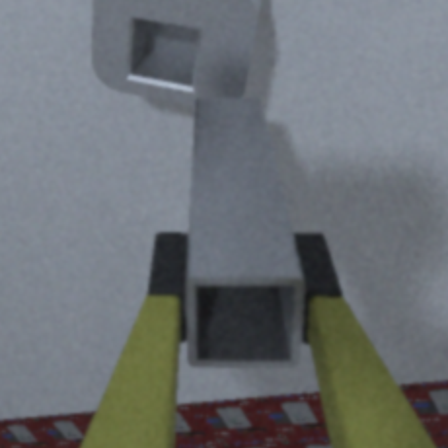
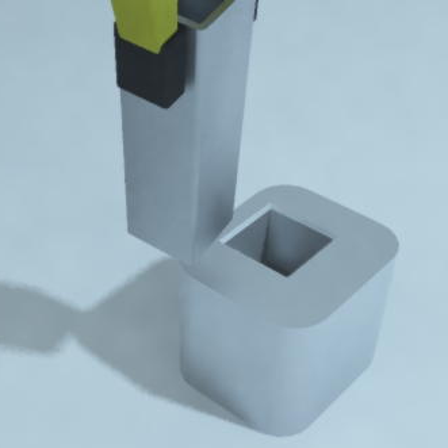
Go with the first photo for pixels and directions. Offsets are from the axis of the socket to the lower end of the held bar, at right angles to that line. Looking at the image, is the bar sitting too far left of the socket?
No

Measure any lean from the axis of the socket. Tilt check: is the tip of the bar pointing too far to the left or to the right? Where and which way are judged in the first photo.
left

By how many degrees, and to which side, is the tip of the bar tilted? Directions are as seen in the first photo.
7° to the left

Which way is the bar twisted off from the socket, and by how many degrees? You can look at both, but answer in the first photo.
Counterclockwise, 8°

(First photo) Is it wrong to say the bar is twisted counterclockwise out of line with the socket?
No

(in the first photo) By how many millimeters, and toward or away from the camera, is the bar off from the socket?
9.6 mm away from the camera.

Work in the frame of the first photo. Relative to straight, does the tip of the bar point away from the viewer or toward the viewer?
away

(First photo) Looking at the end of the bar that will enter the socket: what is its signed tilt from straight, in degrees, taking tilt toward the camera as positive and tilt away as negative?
-10°
